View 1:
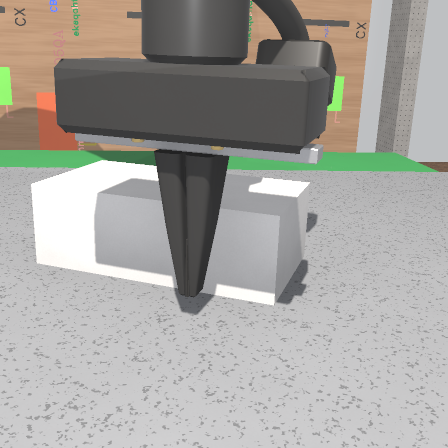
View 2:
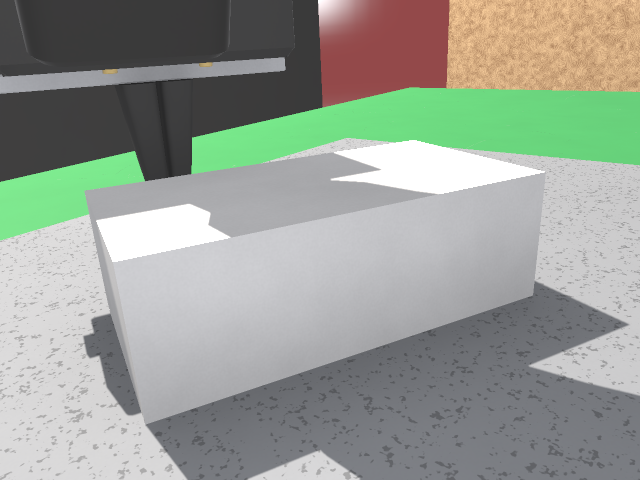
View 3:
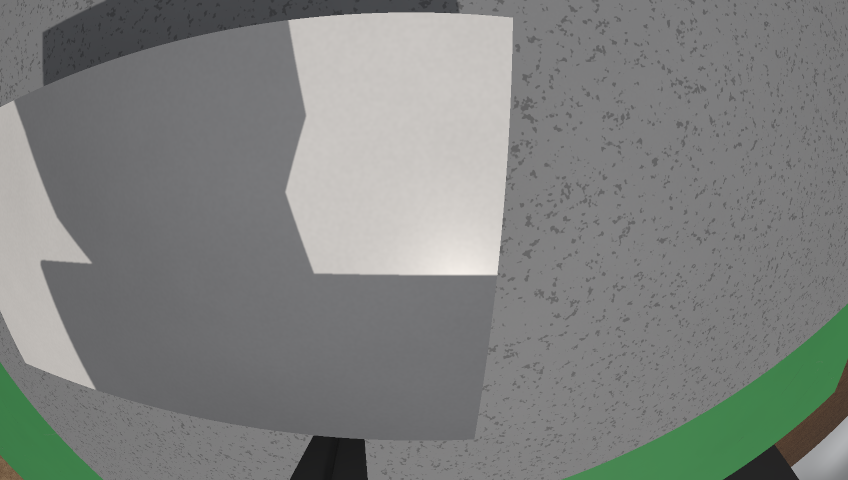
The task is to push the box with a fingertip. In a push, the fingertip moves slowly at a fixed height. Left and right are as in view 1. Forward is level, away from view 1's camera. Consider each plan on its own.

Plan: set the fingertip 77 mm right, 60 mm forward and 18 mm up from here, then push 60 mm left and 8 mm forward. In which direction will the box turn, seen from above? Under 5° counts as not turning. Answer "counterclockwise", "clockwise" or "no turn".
no turn

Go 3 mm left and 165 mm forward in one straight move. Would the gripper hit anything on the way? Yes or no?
Yes

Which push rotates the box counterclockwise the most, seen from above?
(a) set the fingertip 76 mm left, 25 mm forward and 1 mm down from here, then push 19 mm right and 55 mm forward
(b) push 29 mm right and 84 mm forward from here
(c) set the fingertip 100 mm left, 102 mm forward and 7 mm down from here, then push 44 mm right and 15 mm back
(b)
